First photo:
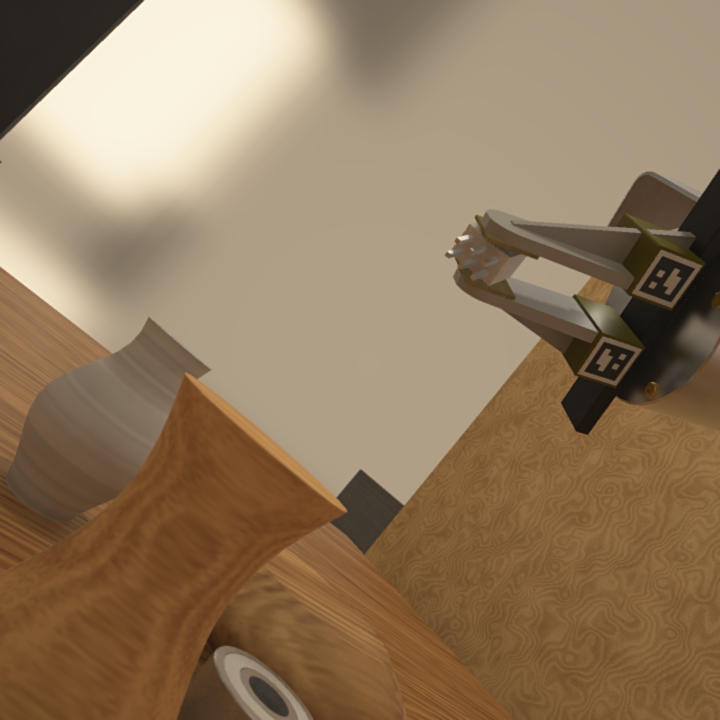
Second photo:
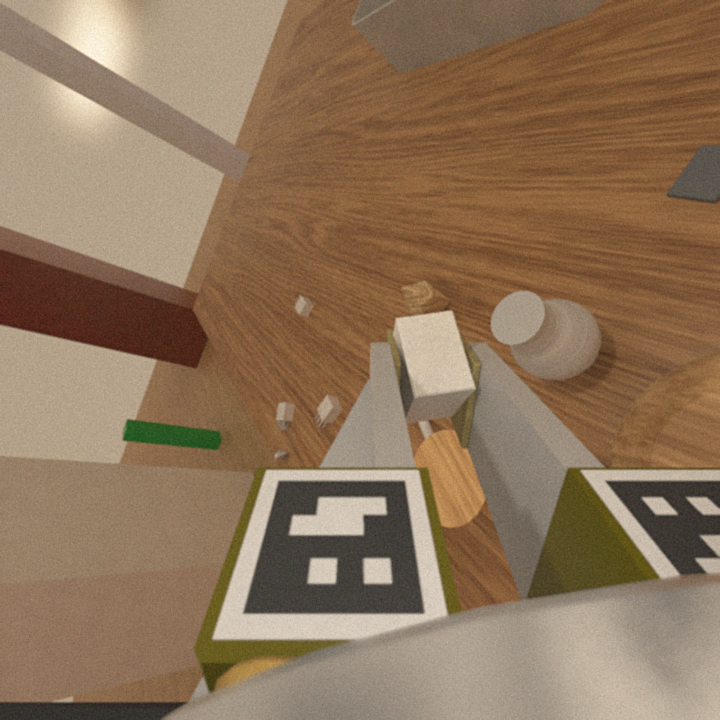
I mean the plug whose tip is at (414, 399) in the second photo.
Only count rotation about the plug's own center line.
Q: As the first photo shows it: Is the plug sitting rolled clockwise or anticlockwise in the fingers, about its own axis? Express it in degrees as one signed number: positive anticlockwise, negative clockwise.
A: -9.0
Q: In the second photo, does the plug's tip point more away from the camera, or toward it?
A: Away
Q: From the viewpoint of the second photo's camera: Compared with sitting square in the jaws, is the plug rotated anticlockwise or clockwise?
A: Anticlockwise
